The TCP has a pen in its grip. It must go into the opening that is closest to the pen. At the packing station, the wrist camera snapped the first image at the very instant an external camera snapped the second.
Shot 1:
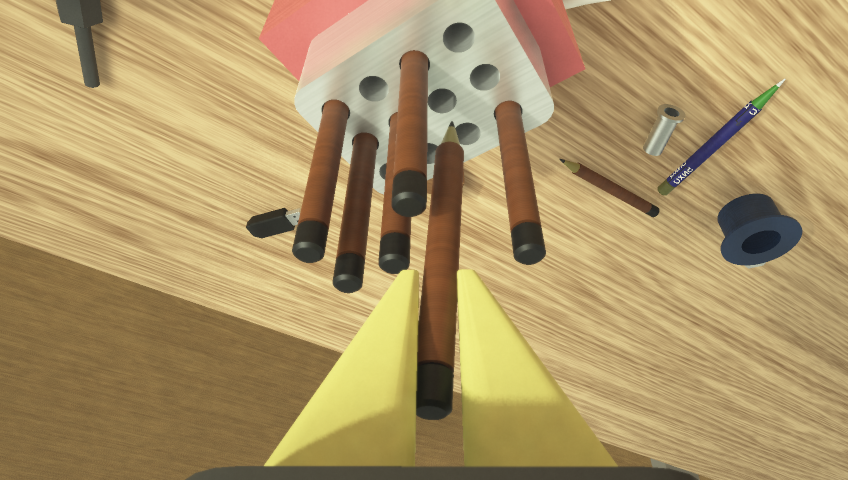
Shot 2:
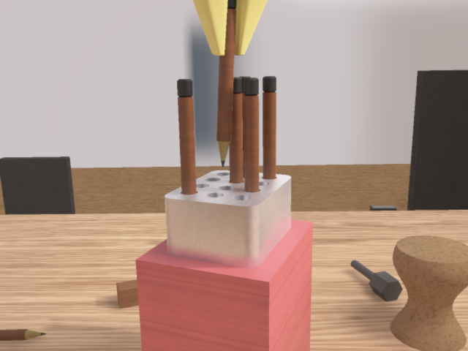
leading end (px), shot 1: [452, 122]
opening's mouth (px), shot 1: [442, 101]
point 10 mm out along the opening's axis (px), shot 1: [442, 119]
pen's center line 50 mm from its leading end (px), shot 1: [443, 240]
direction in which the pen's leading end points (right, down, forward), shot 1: [0.08, -0.75, 0.66]
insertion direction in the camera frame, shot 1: [0.01, -0.75, 0.66]
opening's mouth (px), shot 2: [226, 187]
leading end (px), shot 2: [222, 166]
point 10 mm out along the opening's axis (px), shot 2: [225, 171]
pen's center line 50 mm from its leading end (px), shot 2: [225, 79]
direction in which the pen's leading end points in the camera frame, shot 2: [-0.04, 0.98, 0.19]
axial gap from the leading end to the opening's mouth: 13.4 mm
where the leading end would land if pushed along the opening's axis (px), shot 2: [223, 189]
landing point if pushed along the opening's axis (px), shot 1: [451, 97]
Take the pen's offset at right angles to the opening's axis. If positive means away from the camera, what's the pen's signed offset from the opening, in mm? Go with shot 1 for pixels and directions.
-1.2 mm
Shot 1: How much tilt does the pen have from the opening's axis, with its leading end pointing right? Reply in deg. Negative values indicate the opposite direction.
3.9
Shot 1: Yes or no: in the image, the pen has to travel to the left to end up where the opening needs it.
Yes
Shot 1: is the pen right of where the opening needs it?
yes
